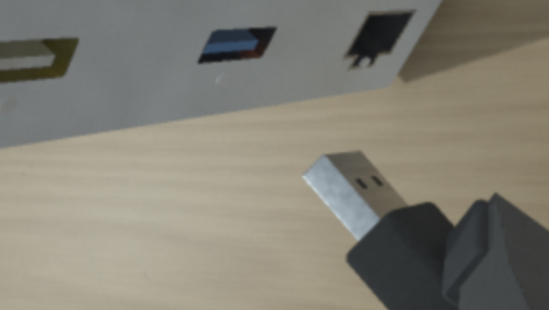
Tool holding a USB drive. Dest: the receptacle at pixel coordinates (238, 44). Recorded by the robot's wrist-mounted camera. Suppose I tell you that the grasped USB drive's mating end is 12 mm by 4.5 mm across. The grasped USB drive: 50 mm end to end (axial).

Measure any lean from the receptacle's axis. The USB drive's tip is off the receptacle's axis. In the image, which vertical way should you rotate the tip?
Down
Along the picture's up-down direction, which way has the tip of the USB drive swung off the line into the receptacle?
Upward
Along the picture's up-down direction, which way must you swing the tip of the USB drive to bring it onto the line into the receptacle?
Downward
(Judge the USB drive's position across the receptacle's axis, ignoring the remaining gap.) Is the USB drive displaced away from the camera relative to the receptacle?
Yes
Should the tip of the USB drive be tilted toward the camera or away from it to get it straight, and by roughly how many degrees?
Away from the camera, 6°
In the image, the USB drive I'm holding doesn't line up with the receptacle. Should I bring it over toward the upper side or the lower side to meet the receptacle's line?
upper
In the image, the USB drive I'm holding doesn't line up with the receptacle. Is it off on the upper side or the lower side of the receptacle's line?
lower
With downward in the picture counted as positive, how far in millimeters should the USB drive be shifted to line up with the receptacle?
-2.9 mm
